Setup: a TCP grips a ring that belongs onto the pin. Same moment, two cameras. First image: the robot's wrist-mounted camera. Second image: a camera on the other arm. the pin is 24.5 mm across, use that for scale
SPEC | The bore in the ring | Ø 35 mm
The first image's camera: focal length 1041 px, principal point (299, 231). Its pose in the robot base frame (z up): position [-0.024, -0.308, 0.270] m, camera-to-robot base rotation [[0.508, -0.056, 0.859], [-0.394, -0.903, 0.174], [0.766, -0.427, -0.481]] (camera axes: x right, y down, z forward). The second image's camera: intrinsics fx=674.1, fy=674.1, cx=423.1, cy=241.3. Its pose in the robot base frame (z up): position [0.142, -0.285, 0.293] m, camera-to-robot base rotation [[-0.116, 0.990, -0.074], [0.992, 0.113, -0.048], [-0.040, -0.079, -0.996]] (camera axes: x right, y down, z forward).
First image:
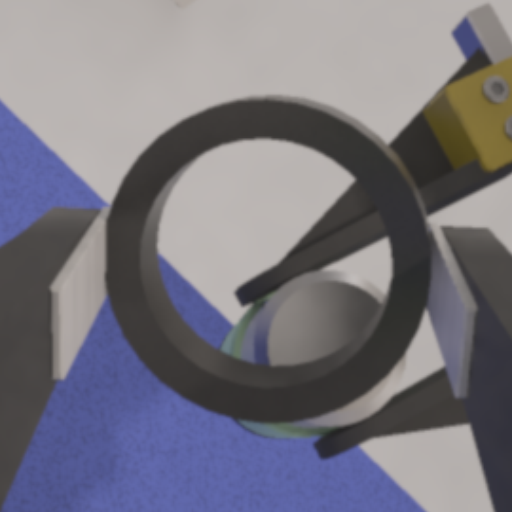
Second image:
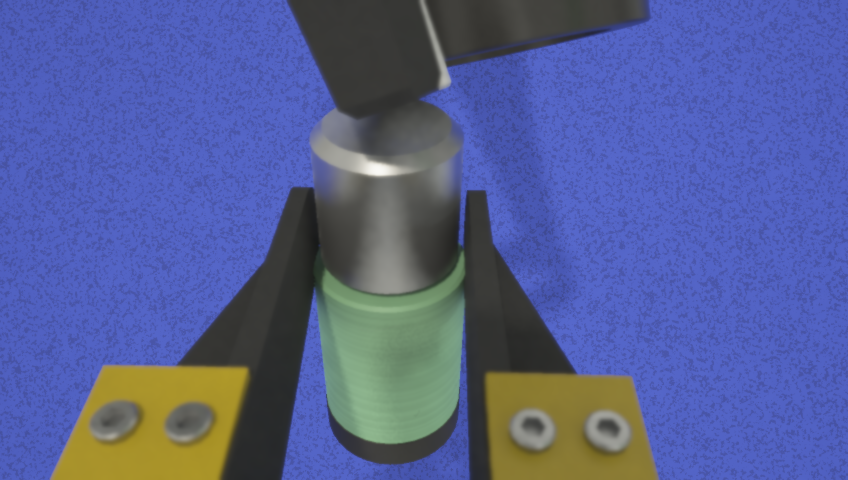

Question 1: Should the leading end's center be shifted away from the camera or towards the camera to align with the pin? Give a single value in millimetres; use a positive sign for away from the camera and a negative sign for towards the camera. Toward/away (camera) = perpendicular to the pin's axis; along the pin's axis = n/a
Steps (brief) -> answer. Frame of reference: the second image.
Leading end at (493, 54), pin at (386, 123)
Gap along the axis ≈ 10.3 mm
Pushed straight on, it lands at (488, 116)
Its miss has a component of 9.9 px away from the camera
Scale that way ≈ 2.85 px/mm
Offset = 9.9 / 2.85 = 3.5 mm
Final answer: -3.5
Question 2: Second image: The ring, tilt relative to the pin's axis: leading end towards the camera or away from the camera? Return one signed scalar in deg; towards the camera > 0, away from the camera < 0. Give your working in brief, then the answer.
If it were straight, the ring would be seen about 69° from end-on
It's seen about 92° from end-on
Its back end leans 92 - 69 = 23° away from the camera, so its leading end points towards the camera
Final answer: 23
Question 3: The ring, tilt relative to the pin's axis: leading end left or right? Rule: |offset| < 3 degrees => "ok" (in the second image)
Right
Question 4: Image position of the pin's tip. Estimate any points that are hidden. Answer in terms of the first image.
(333, 345)
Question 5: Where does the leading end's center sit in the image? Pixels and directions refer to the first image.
(274, 251)
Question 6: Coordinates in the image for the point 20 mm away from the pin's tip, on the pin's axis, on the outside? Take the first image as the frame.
(359, 333)
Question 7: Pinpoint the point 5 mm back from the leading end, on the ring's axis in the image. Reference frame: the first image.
(269, 258)
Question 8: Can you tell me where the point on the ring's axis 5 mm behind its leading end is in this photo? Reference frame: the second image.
(487, 20)
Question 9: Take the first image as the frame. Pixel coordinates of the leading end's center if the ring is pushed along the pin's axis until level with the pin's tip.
(266, 263)
